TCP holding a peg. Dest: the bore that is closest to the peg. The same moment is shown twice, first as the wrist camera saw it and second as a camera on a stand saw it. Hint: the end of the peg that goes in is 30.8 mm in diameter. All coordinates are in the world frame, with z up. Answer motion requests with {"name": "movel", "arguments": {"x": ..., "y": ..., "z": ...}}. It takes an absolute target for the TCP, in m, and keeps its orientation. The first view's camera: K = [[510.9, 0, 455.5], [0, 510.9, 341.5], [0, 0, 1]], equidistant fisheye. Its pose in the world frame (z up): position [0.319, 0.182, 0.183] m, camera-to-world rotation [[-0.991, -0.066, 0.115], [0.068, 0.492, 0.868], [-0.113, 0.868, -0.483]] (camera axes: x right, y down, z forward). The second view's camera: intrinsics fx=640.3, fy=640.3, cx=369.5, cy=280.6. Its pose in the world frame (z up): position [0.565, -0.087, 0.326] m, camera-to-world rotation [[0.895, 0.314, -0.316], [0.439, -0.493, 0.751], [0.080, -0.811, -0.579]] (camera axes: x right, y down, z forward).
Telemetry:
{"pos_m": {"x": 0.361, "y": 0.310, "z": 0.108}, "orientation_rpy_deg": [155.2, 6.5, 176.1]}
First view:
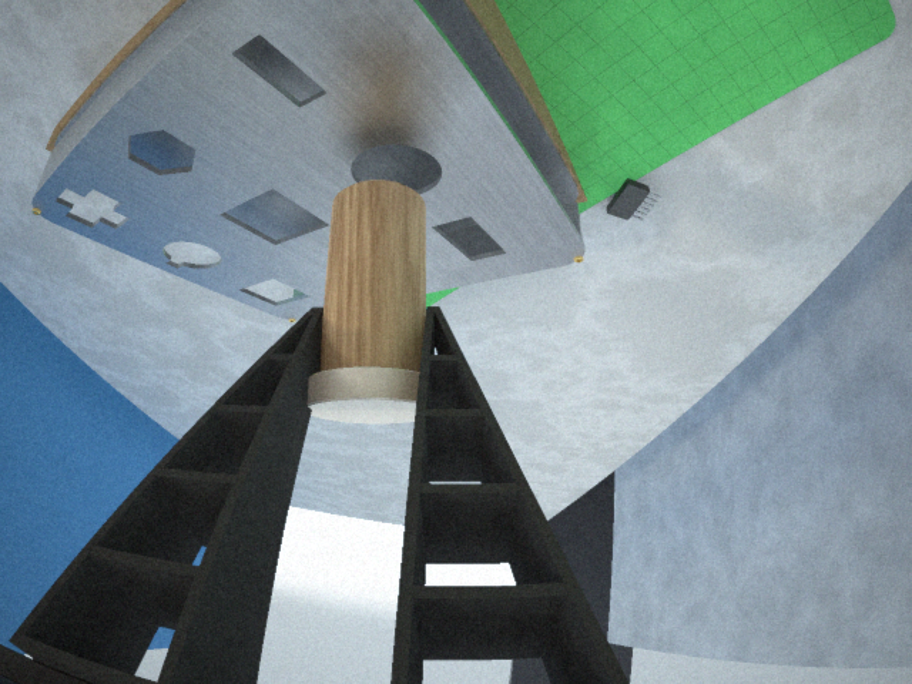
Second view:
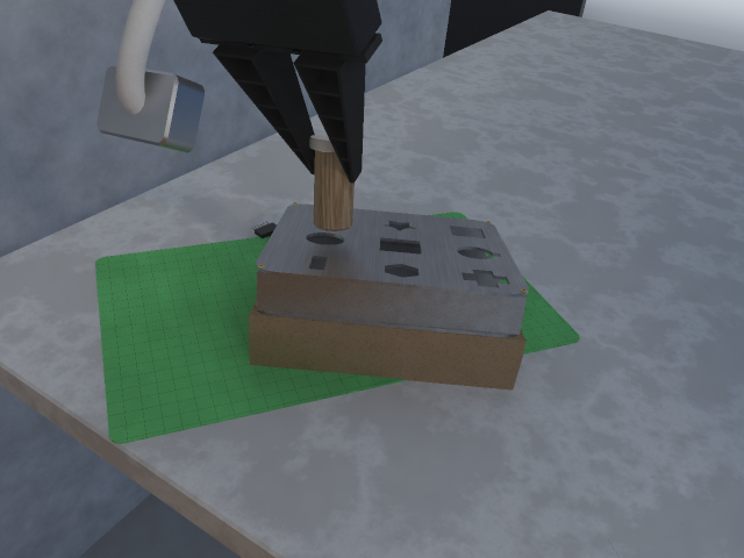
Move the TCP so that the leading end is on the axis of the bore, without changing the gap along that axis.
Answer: {"name": "movel", "arguments": {"x": 0.356, "y": 0.309, "z": 0.108}}
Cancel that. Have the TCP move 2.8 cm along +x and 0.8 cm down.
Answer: {"name": "movel", "arguments": {"x": 0.389, "y": 0.310, "z": 0.100}}
